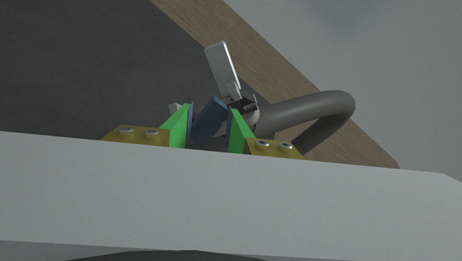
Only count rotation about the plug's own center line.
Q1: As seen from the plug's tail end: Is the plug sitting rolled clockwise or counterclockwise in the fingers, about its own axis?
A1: Clockwise

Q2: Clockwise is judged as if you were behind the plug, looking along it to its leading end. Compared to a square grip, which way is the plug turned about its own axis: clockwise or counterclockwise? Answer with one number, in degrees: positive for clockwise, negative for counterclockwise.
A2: 31

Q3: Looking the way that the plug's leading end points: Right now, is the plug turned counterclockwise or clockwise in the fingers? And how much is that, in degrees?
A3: 31 deg clockwise

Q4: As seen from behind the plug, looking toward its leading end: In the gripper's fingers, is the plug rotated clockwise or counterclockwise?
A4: Clockwise
